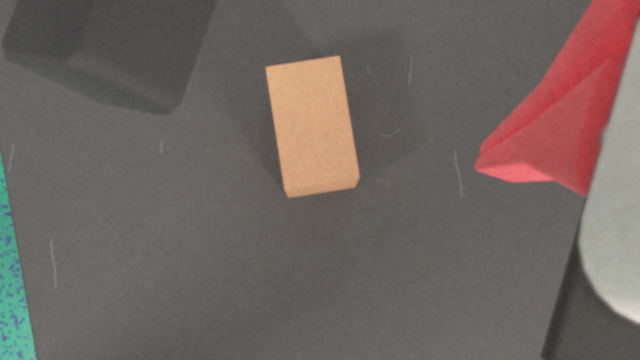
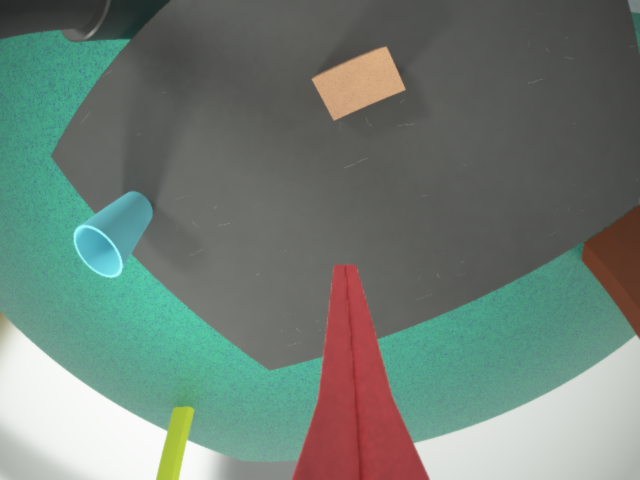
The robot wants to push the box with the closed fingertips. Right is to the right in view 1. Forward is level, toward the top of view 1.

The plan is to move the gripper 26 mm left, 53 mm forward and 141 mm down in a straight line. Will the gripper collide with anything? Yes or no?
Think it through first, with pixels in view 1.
Path of the gripper's tip: [497, 162] to [377, 97]
Height above the table: 194 mm to 54 mm
Nothing is in the way.
Answer: No
